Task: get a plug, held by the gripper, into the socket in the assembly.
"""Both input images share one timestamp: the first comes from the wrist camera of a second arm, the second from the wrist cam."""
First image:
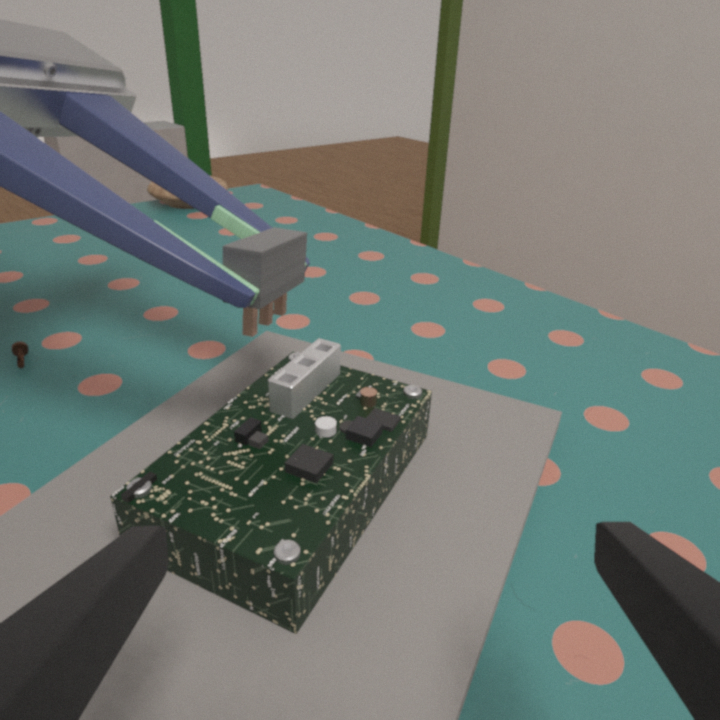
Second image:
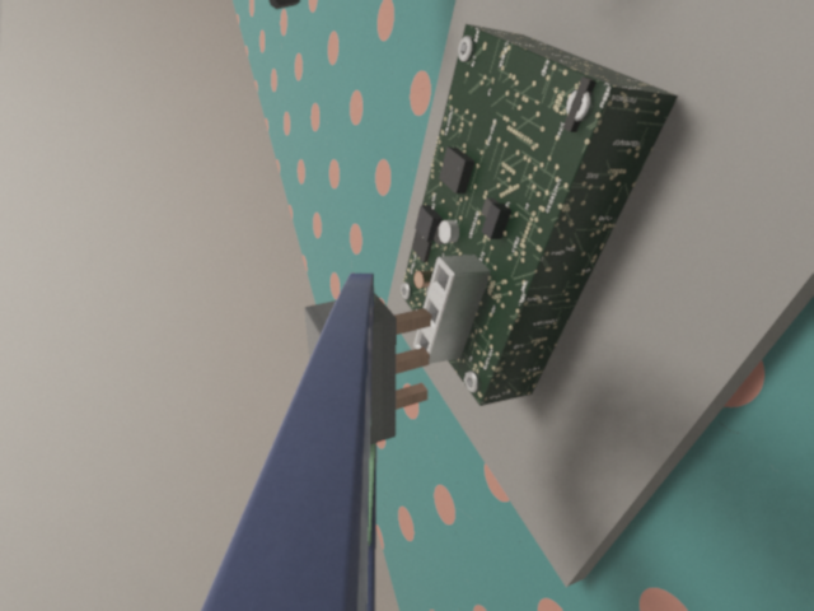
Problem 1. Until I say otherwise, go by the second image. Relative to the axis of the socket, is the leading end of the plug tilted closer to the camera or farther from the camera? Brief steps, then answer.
If it were straight, the plug would be seen about 61° from end-on
It's seen about 67° from end-on
Its tail end leans 67 - 61 = 6° farther from the camera, so its leading end points closer to the camera
Final answer: closer

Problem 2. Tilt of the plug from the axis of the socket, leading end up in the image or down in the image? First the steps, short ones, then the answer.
Leading end at [426, 355]
10 mm back along its center line: [391, 365]
If it were straight, that would be at [392, 361]
The difference has a component of 3.8 px down in the image
At about 3.92 px/mm, that's 3.8 / 3.92 = 1.0 mm
Its tail end leans asin(1.0 / 10) = 6° that way, so its leading end points up in the image
Final answer: up

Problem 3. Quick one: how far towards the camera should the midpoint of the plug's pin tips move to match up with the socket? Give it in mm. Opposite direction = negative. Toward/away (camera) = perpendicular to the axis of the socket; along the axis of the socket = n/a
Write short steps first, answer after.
The second image: leading end at [426, 355], socket at [431, 313]
The first image: leading end at [265, 323], socket at [306, 360]
Let g be the gap along the axis, d the offset away from the second image's camera, and s the offset downward in the second image
s ≈ 11.6 mm
In the second image it looks 2.6 mm out along the axis: 0.87 g + 0.5 d - 0.02 s = 2.6
In the first image it looks -13.9 mm across the axis (right is positive): 0.98 d - 0.21 s = -13.9
Solving: g = 10.0 mm, d = -11.7 mm
Final answer: -11.7

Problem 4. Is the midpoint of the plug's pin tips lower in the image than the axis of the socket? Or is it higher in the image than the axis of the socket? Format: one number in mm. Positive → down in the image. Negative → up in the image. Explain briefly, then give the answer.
Leading end at [426, 355], socket at [431, 313]
Gap along the axis ≈ 10.1 mm
Pushed straight in, it lands at [458, 350]
Its miss has a component of 40.9 px down in the image
Scale that way ≈ 3.52 px/mm
Offset = 40.9 / 3.52 = 11.6 mm
Final answer: 11.6

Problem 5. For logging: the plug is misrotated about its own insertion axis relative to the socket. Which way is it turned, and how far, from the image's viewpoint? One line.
counterclockwise 9 degrees

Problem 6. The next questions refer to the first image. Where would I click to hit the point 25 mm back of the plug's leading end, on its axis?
[267, 252]

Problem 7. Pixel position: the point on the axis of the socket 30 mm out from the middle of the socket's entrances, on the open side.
[304, 279]

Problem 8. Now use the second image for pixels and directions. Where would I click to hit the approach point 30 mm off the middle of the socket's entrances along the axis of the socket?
[335, 324]

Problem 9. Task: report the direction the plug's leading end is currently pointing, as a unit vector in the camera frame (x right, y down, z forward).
[0.90, -0.20, 0.38]

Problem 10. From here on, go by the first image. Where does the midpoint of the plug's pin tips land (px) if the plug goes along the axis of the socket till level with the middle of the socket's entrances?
[266, 348]
